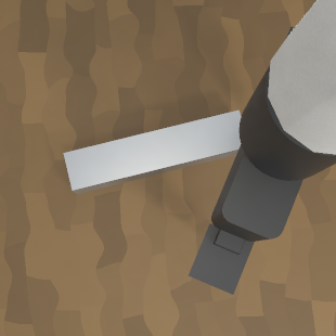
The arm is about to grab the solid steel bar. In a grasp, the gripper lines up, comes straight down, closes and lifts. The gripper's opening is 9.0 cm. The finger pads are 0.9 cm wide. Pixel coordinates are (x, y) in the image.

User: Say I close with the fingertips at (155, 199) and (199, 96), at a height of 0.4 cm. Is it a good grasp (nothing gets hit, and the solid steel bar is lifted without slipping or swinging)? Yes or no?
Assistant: No
